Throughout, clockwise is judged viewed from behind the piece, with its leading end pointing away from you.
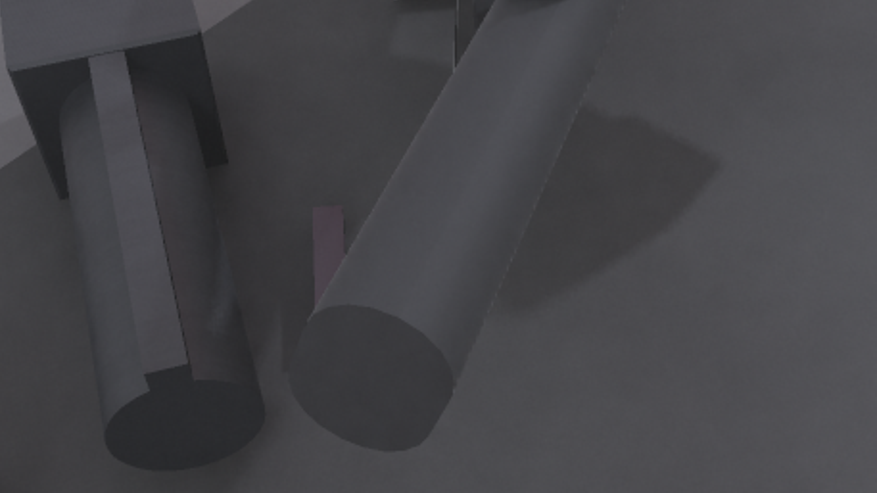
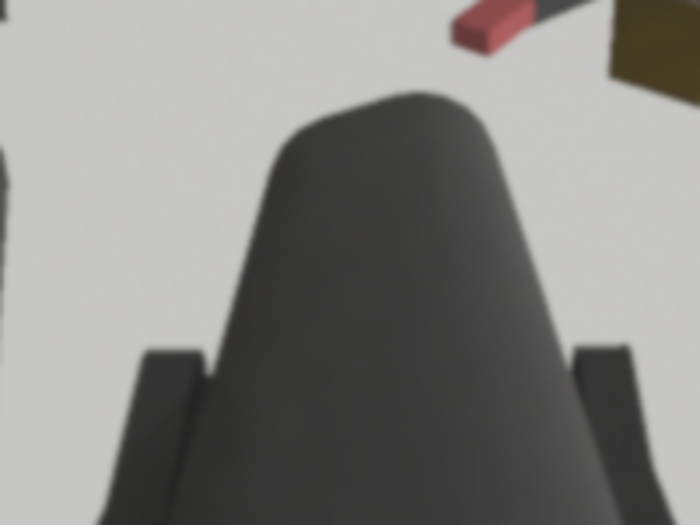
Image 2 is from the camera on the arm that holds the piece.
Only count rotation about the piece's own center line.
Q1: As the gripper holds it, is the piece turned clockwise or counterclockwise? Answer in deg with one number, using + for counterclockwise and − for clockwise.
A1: +17
